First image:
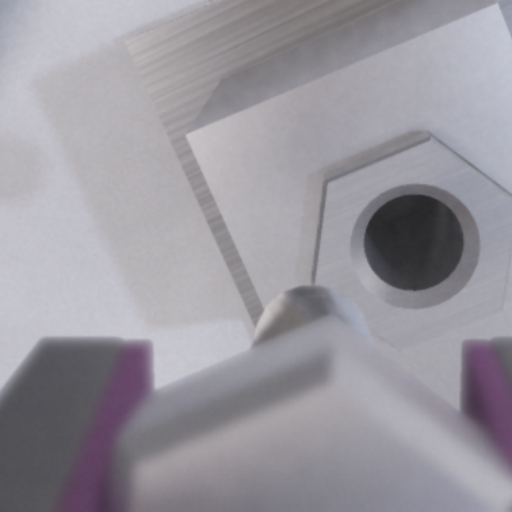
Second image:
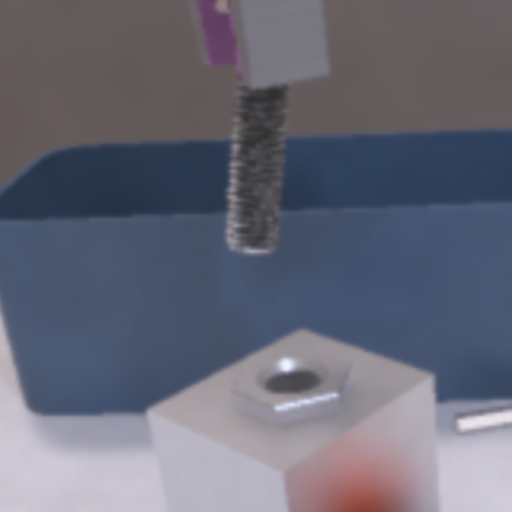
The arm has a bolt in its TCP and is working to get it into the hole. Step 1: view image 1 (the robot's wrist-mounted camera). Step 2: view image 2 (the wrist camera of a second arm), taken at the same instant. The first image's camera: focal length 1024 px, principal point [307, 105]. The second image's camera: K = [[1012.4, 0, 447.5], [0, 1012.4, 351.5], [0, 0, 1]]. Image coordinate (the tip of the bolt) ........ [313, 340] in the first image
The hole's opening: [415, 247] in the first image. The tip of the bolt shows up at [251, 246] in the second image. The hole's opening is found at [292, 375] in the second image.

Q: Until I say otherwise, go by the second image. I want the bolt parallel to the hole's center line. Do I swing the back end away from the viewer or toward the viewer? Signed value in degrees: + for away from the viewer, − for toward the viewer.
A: -4
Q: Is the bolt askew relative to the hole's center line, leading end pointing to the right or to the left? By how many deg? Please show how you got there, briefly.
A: Leading end at [251, 246]
30 mm back along its center line: [260, 114]
If it were straight, that would be at [234, 116]
The difference has a component of 26.3 px to the right
At about 4.66 px/mm, that's 26.3 / 4.66 = 5.6 mm
Its back end leans asin(5.6 / 30) = 11° that way, so its leading end points to the left
Answer: left, 11 degrees
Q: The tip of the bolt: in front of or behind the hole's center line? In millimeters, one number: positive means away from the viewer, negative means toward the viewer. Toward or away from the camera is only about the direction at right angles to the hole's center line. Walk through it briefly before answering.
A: The second image: leading end at [251, 246], hole at [292, 375]
The first image: leading end at [313, 340], hole at [415, 247]
Let g be the gap along the axis, d the offset away from the second image's camera, and s the offset to the right in the second image
s ≈ -5.4 mm
In the second image it looks 30.8 mm out along the axis: 0.88 g + 0.47 d + 0.01 s = 30.8
In the first image it looks -13.1 mm across the axis (right is positive): -0.8 d + 0.6 s = -13.1
Solving: g = 28.5 mm, d = 12.3 mm
Answer: +12.3
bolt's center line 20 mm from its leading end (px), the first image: [311, 384]
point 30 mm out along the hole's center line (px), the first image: [445, 333]
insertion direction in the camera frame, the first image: [0.00, -0.16, 0.99]
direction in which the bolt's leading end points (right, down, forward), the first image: [0.01, 0.04, 1.00]
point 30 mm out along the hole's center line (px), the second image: [277, 256]
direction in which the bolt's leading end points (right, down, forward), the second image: [-0.14, 0.92, 0.36]
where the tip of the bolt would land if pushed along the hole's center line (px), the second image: [266, 354]
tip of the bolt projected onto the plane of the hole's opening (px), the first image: [312, 257]
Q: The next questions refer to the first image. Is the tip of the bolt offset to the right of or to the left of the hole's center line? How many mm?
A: left, 13.5 mm
